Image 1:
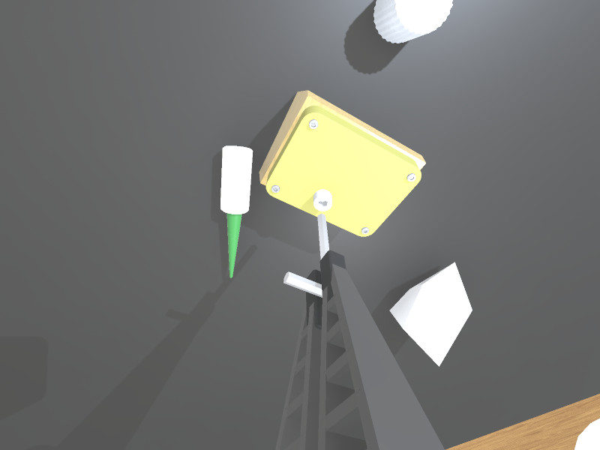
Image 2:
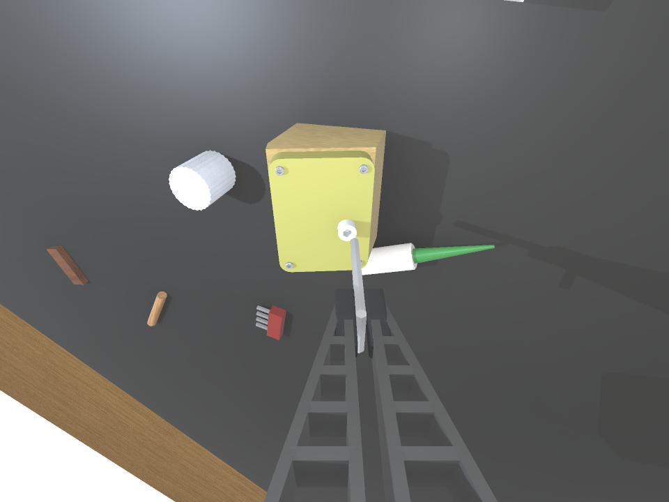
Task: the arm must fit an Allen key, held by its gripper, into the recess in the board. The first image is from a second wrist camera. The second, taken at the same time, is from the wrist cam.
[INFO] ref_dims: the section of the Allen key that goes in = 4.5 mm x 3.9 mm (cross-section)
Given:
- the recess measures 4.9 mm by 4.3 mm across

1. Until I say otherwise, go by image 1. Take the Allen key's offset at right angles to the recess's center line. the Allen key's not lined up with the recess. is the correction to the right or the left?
to the right
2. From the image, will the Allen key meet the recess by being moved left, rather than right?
No
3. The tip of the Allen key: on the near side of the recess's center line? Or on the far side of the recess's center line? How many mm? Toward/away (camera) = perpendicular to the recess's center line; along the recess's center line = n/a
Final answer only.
far side, 2 mm
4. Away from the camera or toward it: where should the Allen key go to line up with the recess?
Toward it
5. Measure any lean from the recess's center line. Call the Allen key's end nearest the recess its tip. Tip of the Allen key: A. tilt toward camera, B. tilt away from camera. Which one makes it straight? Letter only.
A
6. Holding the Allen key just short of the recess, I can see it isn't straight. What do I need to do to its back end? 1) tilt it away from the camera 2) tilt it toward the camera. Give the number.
1
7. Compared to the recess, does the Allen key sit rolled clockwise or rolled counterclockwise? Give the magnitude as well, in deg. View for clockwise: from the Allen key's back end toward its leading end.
Hard to tell from this view: somewhere between 21.0° clockwise and 7.0° counterclockwise. I'd look again from closer, or from another side.
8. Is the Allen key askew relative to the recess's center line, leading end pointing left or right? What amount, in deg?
left, 1.7°
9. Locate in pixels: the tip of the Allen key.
(321, 216)
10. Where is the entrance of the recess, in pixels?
(323, 204)
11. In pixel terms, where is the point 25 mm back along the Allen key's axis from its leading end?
(324, 249)
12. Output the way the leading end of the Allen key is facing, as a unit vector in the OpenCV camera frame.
[0.00, -0.58, 0.81]
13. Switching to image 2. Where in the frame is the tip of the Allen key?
(354, 241)
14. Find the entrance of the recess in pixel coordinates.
(347, 233)
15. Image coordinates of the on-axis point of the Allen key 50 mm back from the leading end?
(360, 316)
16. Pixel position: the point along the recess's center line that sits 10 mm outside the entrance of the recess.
(349, 244)
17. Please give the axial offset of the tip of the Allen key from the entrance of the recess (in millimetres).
7 mm
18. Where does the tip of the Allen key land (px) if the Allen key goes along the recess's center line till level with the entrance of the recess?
(352, 232)
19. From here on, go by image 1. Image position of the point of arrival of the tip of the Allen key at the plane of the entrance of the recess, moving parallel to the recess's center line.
(321, 208)
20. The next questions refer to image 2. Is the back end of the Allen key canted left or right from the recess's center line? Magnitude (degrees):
left, 2.9°
